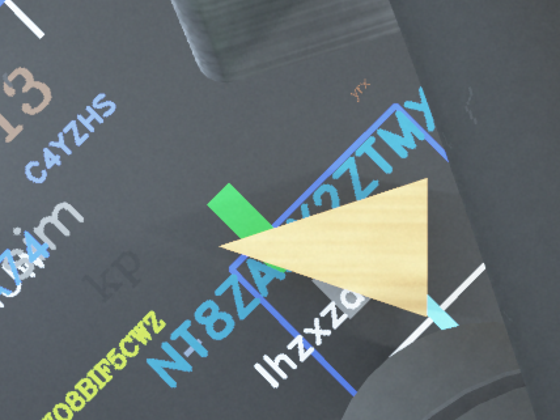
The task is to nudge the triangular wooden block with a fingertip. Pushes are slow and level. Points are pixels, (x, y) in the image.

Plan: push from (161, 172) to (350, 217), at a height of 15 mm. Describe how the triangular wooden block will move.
It slides along with almost no turn.
